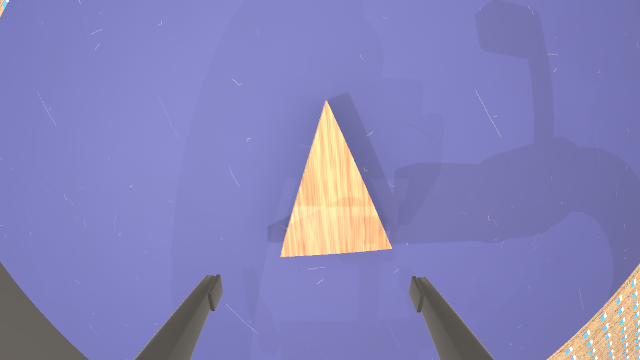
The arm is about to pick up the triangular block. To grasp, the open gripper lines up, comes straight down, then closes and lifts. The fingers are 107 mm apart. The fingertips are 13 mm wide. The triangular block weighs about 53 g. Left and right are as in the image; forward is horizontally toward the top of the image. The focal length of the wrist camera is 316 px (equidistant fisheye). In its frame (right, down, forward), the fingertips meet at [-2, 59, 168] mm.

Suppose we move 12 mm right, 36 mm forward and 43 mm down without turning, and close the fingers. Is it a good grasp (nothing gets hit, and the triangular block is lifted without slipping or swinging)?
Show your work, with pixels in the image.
Open fingertips: [250, 199] and [415, 201]
Their height above the table: 12 mm
Way in: clear.
The fingers overlap it by 15 mm from their tips.
Width at the pads: 52 mm
Once gripped, the pads press on it about 20° from head-on.
Weight: about 53 g
Center of mass: [332, 200], 2 mm horizontally from the middle of where it's gripped
The pads can hold that.
Answer: Yes

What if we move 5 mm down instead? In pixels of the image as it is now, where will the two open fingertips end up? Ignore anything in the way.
[224, 278] and [407, 280]

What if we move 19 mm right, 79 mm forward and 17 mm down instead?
[250, 137] and [446, 141]

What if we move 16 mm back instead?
[225, 305] and [406, 306]

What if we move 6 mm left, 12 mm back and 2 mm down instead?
[216, 298] and [397, 301]

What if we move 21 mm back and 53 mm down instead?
[244, 268] and [388, 269]

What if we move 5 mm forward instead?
[220, 276] and [411, 277]

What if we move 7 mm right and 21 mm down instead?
[242, 266] and [412, 266]

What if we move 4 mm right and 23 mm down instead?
[237, 264] and [407, 265]
